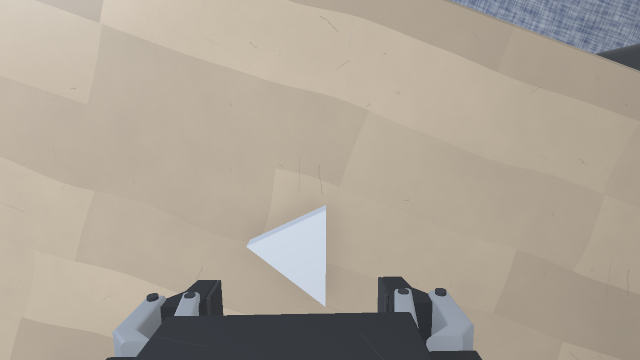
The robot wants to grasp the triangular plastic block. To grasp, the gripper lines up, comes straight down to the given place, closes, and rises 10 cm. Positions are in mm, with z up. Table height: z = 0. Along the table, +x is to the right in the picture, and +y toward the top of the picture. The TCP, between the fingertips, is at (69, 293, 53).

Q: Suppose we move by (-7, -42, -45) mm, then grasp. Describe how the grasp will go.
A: The fingers miss it, and close on air.
